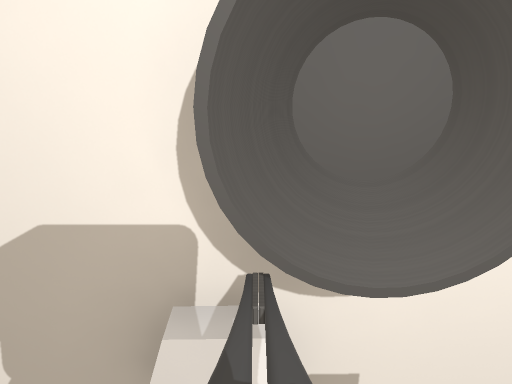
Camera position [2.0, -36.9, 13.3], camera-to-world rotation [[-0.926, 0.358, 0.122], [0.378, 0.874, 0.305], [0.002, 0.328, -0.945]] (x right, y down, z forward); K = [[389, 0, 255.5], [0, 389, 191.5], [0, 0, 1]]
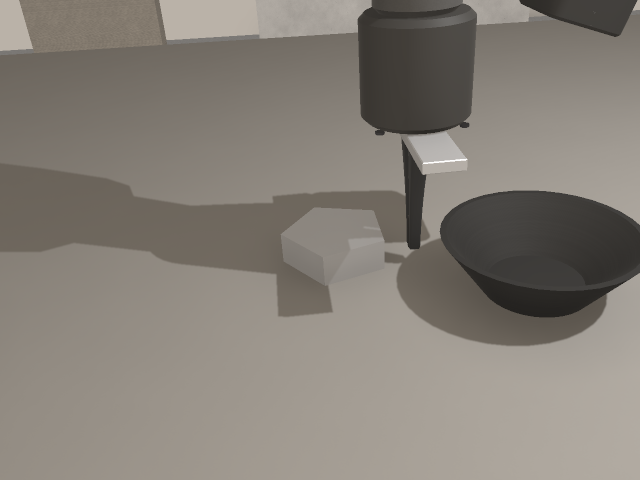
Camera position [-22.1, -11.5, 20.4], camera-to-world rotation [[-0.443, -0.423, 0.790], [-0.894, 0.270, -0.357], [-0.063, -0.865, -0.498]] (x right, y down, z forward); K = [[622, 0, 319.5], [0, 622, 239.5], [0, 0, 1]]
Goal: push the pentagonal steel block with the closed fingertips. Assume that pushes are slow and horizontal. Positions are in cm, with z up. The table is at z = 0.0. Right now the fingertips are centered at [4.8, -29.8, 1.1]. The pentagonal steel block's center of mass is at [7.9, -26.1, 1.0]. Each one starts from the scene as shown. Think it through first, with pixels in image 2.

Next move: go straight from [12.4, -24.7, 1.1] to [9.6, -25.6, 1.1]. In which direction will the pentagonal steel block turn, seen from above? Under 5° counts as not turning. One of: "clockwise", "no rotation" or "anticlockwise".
Center of mass: [335, 242]
Path: [285, 218] to [316, 231]
The line of the push goes through the center of mass.
That leaves almost no lever to turn it.
Answer: no rotation

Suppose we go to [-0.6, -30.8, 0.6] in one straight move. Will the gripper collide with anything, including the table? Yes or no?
Path of the gripper's tip: [413, 246] to [483, 291]
Height above the table: 1.1 cm to 0.6 cm
After 1.6 cm, a finger hits the bowl at [442, 226].
Answer: Yes

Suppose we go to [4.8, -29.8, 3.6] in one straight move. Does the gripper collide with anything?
Path of the gripper's tip: [413, 246] to [413, 209]
Height above the table: 1.1 cm to 3.6 cm
Nothing is in the way.
Answer: No.

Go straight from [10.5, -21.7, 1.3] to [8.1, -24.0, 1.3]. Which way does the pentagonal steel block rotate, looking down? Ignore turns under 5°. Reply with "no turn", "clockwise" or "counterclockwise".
Center of mass: [335, 242]
Path: [253, 239] to [302, 246]
Looking along the push, its line passes 1.5 cm right of the center of mass.
Pushing on the right turns it counterclockwise.
Answer: counterclockwise

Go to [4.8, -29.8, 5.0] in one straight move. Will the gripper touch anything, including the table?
Path of the gripper's tip: [413, 246] to [414, 186]
Height above the table: 1.1 cm to 5.0 cm
Nothing is in the way.
Answer: No.

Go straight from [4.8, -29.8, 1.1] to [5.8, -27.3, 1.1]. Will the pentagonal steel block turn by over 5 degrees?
Center of mass: [335, 242]
Path: [413, 246] to [367, 250]
Looking along the push, its line passes 1.5 cm left of the center of mass.
Pushing on the left turns it clockwise.
Answer: Yes

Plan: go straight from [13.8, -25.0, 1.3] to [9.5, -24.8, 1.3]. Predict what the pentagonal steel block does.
Center of mass: [335, 242]
Path: [281, 205] to [304, 232]
Looking along the push, its line passes 1.4 cm right of the center of mass.
Pushing on the right turns it counterclockwise.
Answer: It slides, and turns counterclockwise by about 10° (seen from above).

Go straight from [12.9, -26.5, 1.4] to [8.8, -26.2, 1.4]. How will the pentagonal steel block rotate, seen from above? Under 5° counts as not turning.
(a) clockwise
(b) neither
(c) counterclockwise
Center of mass: [335, 242]
Path: [305, 204] to [329, 229]
The line of the push goes through the center of mass.
That leaves almost no lever to turn it.
Answer: b
